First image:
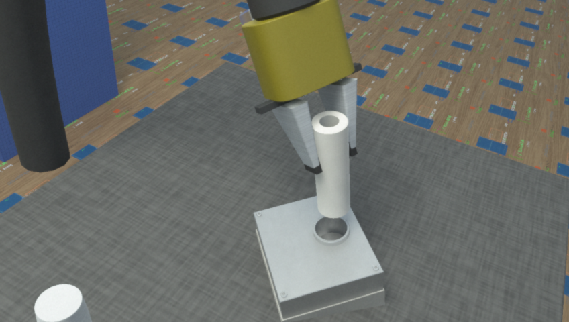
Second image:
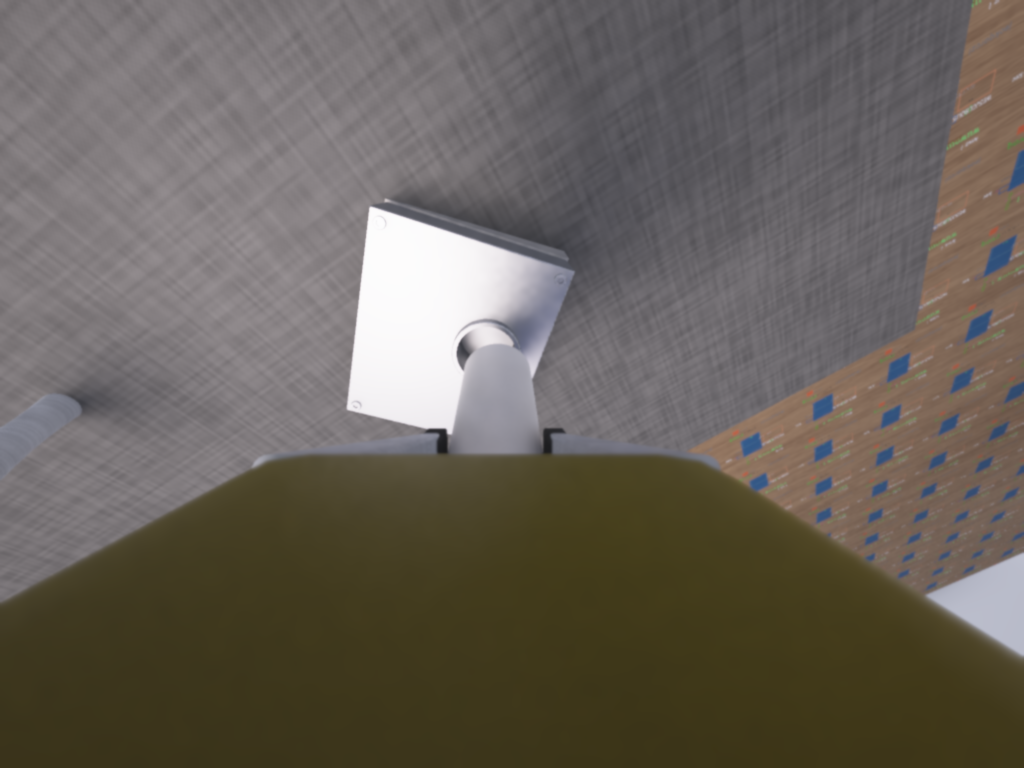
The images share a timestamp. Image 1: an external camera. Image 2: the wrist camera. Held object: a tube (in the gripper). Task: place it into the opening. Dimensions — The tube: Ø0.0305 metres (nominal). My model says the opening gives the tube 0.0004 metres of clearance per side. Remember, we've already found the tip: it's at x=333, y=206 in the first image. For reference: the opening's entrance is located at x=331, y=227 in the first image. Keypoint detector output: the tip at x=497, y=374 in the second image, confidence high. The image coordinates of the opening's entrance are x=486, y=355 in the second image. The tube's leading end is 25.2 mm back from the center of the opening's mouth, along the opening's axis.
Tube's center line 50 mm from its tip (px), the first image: x=331, y=167
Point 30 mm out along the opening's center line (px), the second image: x=483, y=383
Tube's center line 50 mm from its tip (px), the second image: x=495, y=443
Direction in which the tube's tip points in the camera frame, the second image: [0.00, -0.49, 0.87]
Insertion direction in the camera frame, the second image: [0.00, -0.49, 0.87]
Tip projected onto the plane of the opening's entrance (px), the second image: x=497, y=351
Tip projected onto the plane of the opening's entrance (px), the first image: x=334, y=223
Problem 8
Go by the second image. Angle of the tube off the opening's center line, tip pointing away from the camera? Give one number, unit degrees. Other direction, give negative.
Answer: 0
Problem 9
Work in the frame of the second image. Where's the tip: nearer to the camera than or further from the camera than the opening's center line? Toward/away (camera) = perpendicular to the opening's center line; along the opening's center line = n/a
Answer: Nearer
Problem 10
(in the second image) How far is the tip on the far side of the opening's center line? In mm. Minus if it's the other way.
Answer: -2.7
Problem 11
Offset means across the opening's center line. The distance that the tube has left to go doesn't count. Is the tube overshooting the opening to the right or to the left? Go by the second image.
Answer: right
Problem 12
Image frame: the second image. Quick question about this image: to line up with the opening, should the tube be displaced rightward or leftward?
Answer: It should be displaced leftward.
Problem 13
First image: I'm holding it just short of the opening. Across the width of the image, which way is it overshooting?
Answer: To the right.
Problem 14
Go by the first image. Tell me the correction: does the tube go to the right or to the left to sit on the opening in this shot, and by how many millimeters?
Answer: To the left, 3.9 millimeters
